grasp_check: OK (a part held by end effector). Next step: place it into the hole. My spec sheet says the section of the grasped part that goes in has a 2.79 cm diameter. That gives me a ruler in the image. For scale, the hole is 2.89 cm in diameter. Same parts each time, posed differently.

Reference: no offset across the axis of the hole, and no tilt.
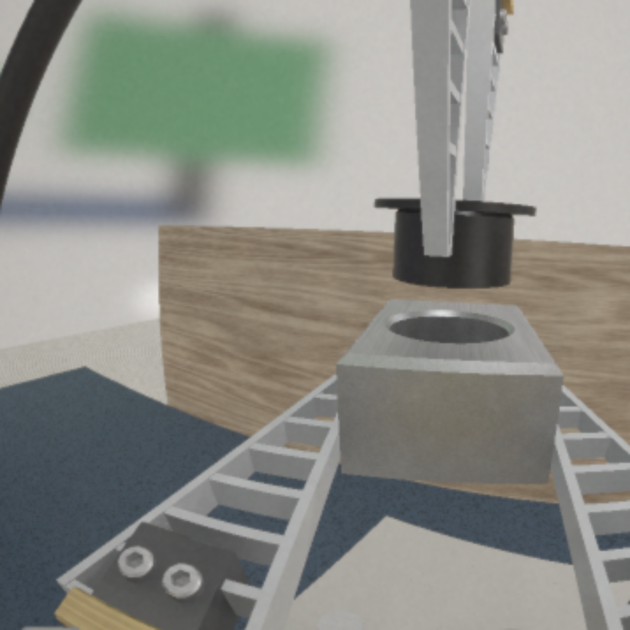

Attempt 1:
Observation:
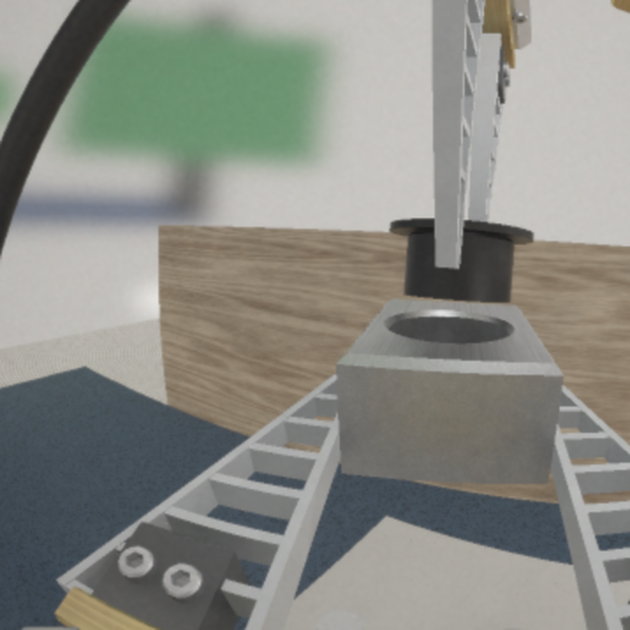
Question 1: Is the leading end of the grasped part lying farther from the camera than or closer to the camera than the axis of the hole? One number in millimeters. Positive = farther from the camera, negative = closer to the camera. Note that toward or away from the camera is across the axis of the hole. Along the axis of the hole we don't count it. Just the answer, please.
+9.1

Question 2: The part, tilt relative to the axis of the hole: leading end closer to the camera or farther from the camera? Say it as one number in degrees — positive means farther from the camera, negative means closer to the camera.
-8

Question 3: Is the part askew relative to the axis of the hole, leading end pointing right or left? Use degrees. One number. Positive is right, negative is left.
-1

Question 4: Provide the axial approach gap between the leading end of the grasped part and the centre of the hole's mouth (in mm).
4.9

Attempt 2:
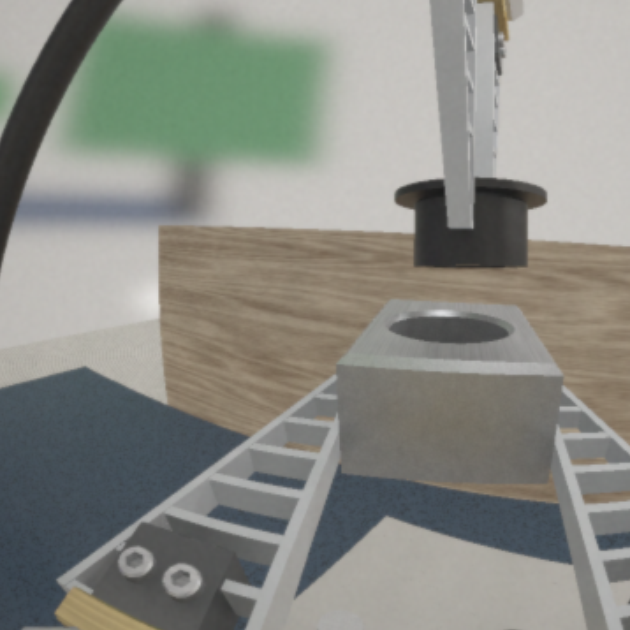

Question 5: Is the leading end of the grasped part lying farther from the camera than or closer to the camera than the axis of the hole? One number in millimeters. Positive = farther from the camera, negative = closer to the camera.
+3.6

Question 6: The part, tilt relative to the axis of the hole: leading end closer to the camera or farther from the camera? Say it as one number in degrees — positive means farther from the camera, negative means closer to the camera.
-8

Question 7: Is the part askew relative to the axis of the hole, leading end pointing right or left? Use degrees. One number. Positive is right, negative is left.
+3

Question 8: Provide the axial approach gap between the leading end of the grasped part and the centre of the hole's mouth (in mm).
13.8

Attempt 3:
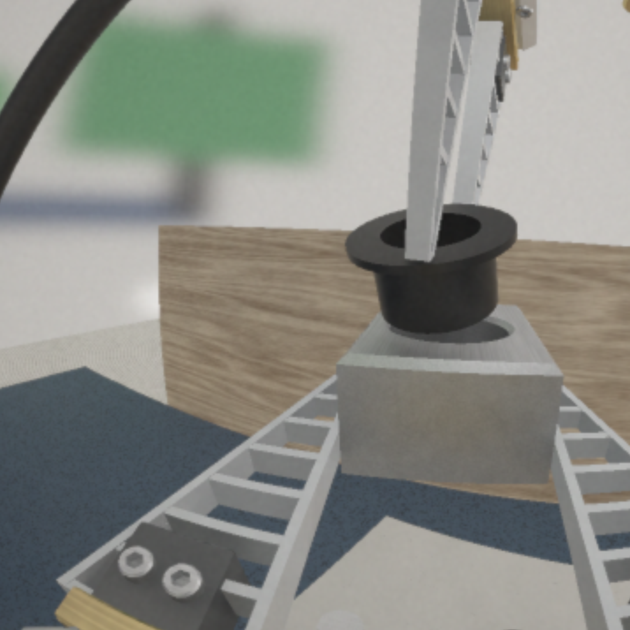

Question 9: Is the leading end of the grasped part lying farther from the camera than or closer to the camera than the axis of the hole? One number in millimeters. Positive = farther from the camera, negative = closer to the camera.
-1.5

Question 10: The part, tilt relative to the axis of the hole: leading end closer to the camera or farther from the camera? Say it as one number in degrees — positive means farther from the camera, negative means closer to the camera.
+18

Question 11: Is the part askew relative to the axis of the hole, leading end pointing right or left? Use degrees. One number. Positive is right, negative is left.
+8

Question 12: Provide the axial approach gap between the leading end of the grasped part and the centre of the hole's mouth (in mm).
6.1

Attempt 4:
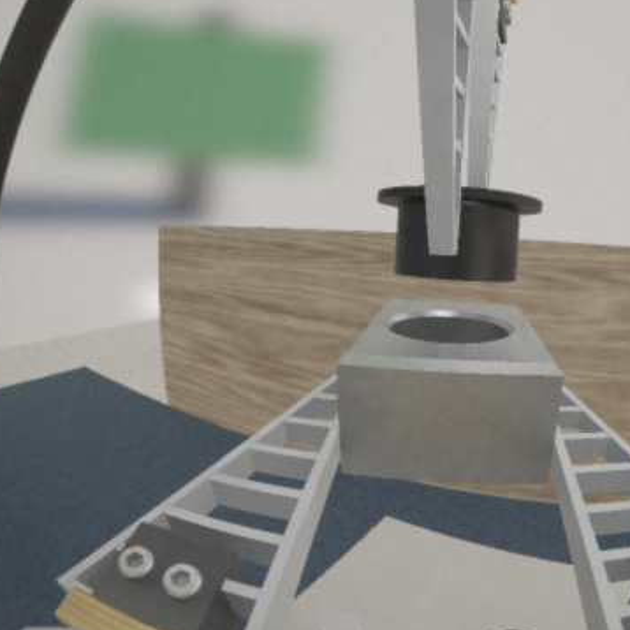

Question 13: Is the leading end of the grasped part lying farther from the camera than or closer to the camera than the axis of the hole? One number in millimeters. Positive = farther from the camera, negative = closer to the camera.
-3.4

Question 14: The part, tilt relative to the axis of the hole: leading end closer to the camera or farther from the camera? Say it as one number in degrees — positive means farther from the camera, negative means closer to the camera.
-4

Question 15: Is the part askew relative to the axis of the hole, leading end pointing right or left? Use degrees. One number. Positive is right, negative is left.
-1

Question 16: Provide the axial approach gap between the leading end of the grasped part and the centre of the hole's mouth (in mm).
12.2

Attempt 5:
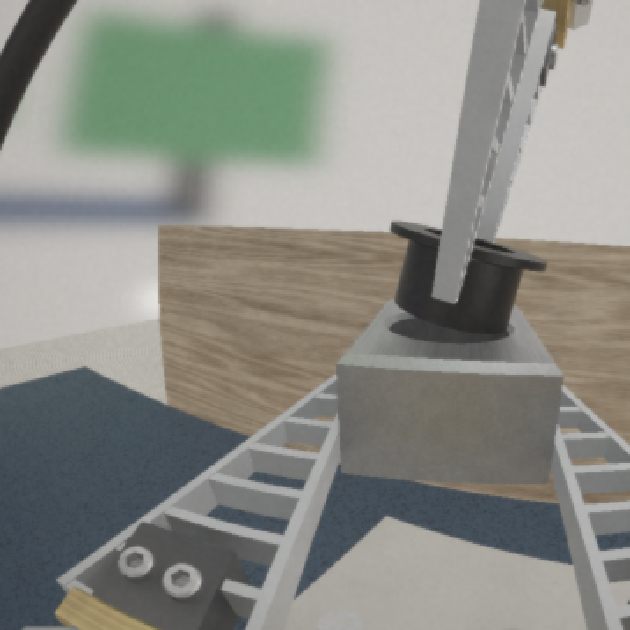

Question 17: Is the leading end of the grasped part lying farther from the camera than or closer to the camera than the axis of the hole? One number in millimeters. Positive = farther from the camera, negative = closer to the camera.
+0.2

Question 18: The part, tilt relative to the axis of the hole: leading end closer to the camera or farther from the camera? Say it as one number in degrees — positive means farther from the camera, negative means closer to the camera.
+1

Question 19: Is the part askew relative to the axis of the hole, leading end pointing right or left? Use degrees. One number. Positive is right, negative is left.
-12

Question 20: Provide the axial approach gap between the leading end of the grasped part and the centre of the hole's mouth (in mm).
2.9

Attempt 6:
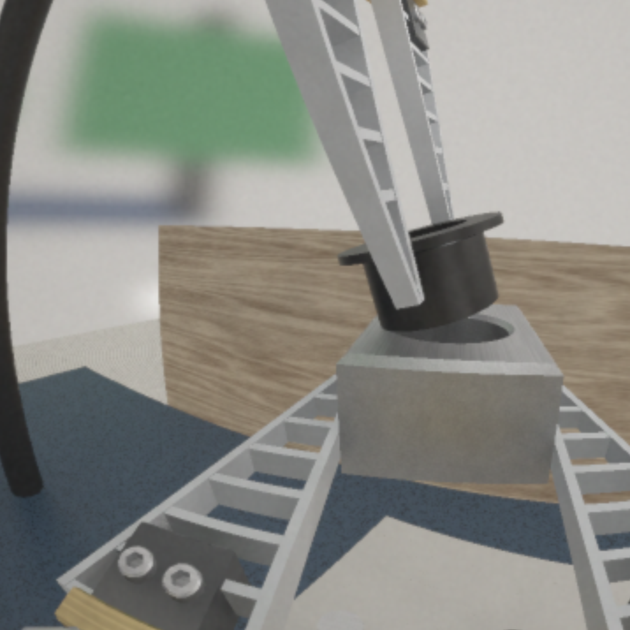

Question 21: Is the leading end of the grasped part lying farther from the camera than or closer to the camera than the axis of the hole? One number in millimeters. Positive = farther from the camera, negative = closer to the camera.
-4.7

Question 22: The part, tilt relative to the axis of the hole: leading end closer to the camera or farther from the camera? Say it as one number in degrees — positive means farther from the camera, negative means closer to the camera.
+3

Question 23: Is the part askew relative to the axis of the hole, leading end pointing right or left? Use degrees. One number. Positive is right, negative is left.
+17

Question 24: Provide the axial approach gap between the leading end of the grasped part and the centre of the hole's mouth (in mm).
4.9

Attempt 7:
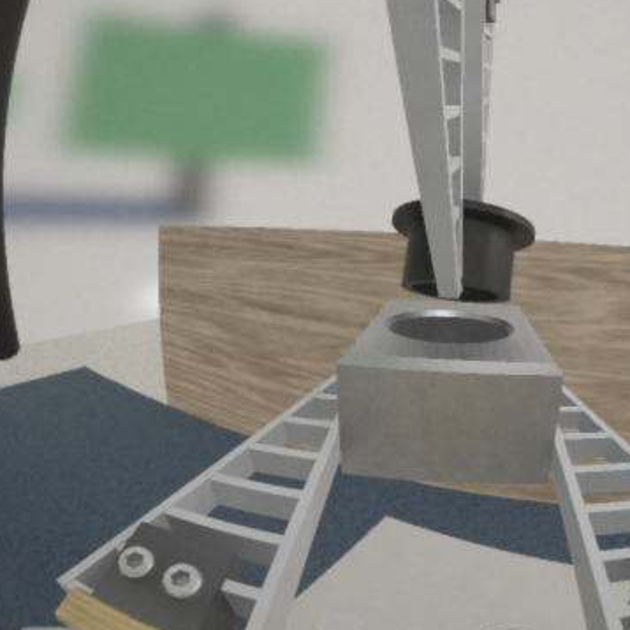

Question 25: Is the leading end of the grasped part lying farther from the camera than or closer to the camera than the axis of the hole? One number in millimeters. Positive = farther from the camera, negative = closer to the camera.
+6.3

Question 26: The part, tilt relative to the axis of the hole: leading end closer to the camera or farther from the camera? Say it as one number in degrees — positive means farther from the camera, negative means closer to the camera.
-20

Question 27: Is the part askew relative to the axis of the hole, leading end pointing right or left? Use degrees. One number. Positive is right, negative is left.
-4

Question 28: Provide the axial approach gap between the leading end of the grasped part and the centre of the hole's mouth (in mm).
6.7
